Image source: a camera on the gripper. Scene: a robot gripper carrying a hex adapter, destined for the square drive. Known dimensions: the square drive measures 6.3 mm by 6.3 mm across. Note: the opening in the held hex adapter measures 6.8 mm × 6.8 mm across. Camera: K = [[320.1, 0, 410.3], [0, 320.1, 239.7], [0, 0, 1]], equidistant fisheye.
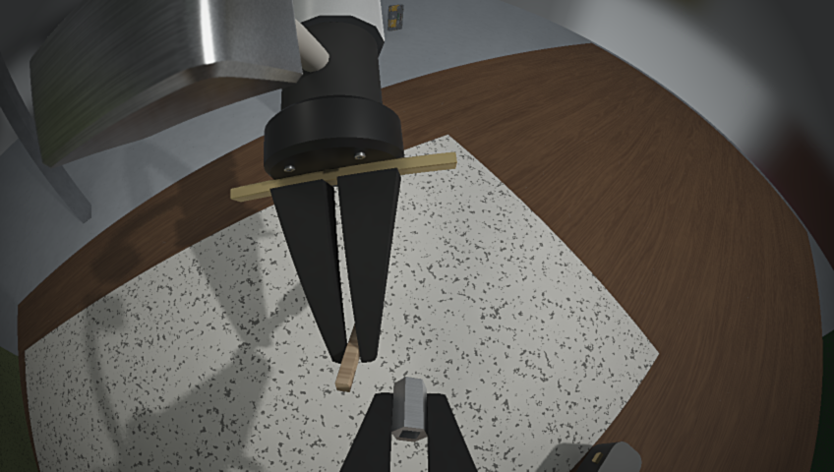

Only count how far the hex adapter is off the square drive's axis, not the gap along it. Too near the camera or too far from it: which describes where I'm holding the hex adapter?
Too near the camera.
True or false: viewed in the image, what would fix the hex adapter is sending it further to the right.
False
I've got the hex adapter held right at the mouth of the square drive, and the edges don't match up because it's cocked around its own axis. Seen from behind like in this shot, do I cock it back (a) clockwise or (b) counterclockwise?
b
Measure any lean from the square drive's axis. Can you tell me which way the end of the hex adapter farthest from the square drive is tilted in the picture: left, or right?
Right
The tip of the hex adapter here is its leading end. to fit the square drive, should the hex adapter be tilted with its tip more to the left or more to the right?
right
